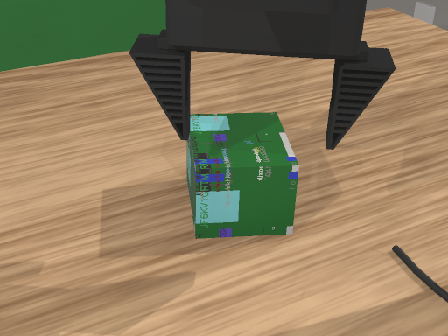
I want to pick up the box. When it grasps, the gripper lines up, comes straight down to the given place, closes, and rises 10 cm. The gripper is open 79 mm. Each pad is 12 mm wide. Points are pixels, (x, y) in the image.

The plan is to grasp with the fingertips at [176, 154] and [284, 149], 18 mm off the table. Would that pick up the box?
Yes
